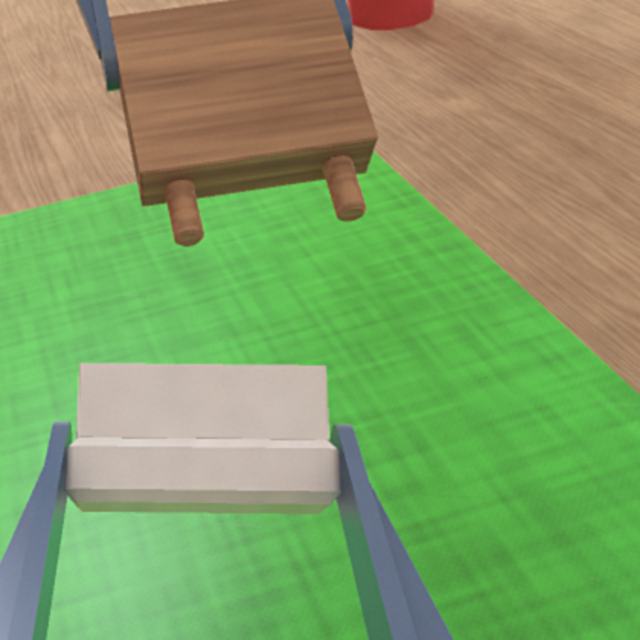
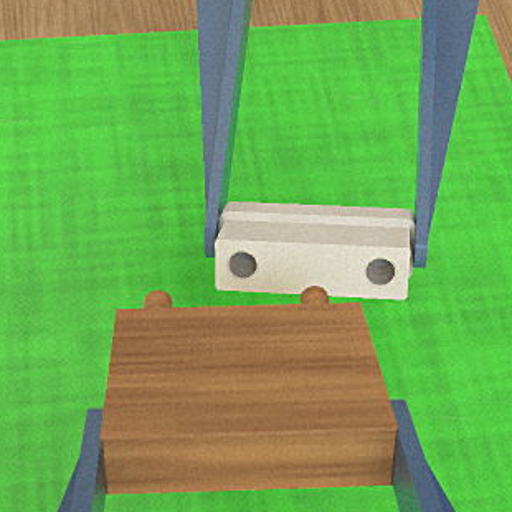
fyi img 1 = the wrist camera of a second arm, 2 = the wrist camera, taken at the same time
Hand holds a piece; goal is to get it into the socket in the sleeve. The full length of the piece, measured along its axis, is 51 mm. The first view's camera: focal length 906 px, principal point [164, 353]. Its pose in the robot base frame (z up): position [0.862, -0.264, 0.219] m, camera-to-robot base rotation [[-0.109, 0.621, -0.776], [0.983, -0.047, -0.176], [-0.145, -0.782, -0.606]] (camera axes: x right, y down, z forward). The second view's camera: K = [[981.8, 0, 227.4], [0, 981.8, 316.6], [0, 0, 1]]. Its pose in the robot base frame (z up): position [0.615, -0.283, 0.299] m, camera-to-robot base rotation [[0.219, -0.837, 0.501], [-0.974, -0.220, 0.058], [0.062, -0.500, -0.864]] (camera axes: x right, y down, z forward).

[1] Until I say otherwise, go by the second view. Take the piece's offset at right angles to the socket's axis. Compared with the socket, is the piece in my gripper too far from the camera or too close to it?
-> It's too close to the camera.

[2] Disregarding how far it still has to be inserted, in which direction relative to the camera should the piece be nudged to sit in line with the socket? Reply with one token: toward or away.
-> away

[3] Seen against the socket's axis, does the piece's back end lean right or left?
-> Right

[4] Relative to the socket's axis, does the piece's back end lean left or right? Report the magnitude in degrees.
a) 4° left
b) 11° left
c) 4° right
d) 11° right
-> d

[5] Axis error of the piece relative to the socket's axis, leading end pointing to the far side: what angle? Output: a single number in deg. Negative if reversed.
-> -3

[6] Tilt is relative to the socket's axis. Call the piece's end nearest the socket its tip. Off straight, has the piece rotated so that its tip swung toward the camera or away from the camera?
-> Toward the camera

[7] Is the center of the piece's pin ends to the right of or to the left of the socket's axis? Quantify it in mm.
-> 13 mm left

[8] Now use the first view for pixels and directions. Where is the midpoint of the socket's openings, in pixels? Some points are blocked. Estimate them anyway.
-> [201, 374]

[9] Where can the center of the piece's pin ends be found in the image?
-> [271, 227]

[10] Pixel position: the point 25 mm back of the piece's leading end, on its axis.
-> [244, 120]

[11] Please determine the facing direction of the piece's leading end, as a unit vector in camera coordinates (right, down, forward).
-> [0.17, 0.90, -0.40]

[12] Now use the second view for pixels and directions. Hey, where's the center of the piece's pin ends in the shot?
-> [236, 299]

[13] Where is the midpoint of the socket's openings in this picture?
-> [310, 269]

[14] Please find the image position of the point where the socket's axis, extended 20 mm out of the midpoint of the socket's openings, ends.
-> [303, 306]

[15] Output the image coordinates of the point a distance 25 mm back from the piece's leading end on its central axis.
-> [242, 369]

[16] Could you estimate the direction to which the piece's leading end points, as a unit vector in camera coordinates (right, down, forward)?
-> [-0.03, -0.51, 0.86]

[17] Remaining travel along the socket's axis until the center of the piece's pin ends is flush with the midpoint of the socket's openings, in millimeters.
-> 27 mm

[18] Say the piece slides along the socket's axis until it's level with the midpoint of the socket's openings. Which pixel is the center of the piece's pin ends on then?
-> [253, 249]

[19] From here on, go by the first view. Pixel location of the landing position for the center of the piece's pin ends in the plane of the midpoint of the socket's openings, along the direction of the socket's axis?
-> [275, 368]
